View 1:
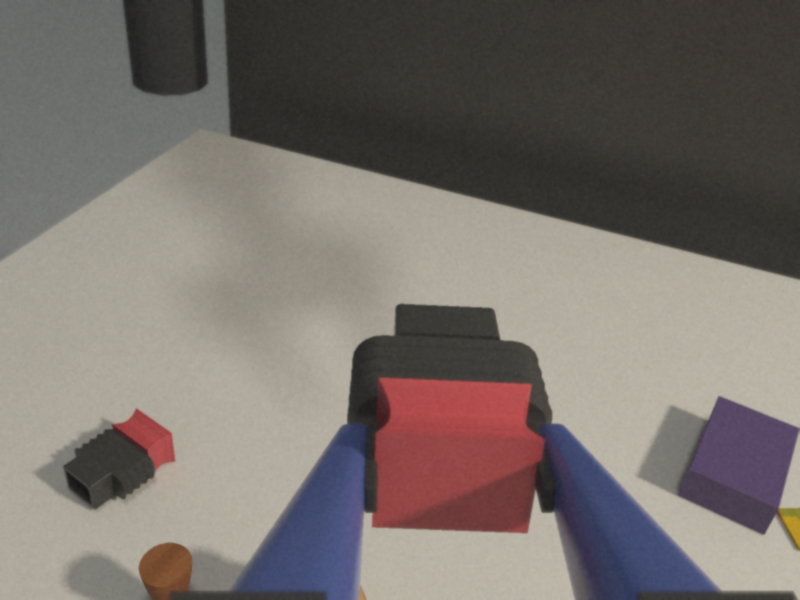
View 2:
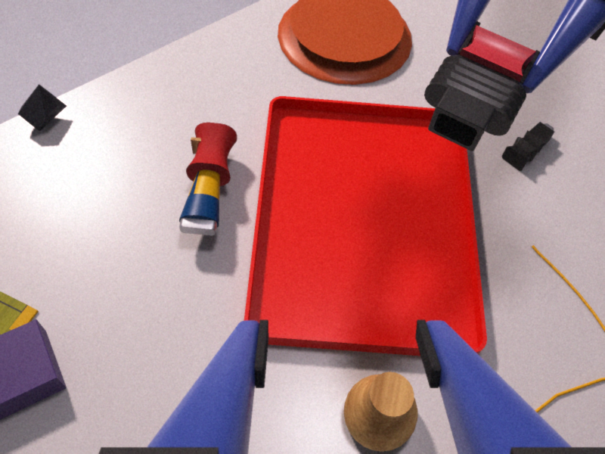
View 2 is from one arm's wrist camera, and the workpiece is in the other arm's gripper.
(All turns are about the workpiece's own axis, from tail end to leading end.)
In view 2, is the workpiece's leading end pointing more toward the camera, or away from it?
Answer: Toward
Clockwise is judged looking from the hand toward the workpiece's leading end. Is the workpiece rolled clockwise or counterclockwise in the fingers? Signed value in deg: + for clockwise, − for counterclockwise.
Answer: 3
